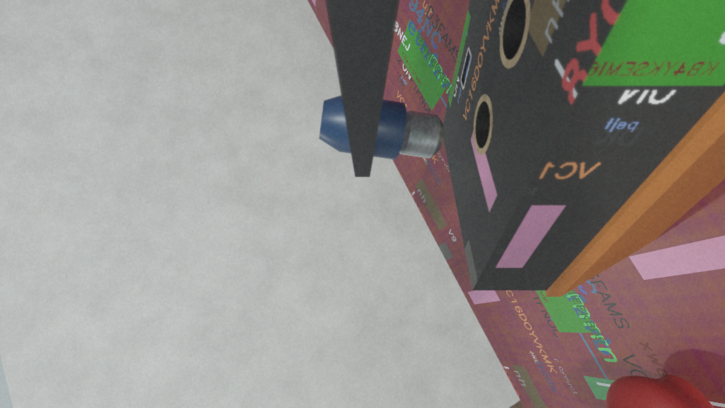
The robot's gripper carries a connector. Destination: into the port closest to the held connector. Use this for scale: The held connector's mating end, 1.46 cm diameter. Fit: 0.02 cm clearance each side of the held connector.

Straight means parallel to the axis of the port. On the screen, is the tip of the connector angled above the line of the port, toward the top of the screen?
No
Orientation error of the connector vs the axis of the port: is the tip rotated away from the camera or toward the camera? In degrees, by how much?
Away, 7°
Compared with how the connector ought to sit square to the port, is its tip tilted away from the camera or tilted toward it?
Away from the camera
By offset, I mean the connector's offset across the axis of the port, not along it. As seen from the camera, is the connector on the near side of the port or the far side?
far
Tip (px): (438, 137)
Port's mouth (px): (482, 125)
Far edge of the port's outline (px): (475, 125)
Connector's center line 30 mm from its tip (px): (350, 124)
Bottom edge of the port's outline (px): (481, 148)
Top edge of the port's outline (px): (483, 101)
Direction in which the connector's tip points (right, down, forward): [0.98, 0.12, 0.15]
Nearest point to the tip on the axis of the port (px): (441, 125)
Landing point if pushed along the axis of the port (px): (477, 137)
